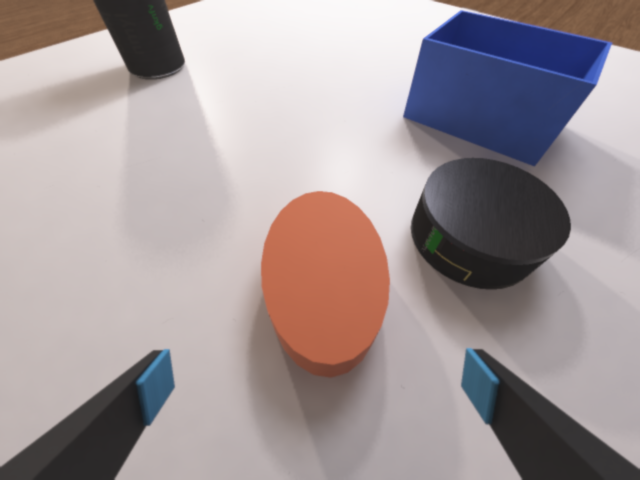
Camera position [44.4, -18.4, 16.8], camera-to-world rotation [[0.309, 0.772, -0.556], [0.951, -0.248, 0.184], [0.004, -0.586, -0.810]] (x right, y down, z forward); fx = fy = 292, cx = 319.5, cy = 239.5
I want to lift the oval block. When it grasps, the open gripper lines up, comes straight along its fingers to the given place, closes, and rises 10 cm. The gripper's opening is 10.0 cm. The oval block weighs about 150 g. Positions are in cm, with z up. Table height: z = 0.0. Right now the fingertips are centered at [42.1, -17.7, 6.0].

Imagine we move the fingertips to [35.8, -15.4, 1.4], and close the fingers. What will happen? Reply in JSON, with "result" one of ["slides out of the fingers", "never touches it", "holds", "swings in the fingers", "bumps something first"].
{"result": "holds"}

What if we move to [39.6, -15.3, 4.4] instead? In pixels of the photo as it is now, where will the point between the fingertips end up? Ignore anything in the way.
[352, 301]

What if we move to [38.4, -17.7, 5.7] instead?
[291, 279]
